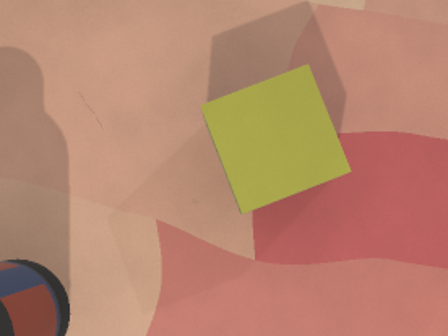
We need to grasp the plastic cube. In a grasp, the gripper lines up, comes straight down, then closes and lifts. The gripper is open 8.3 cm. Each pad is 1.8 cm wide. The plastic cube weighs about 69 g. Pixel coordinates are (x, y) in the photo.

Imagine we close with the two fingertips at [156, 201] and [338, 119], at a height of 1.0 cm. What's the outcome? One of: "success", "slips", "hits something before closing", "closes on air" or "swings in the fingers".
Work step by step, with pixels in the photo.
Way in: clear.
The fingers overlap it by 3.3 cm from their tips.
Width at the pads: 4.2 cm
Once gripped, the pads press on it head-on.
Weight: about 69 g
Center of mass: [271, 145], 0.1 cm horizontally from the middle of where it's gripped
The pads can hold that.
Answer: success
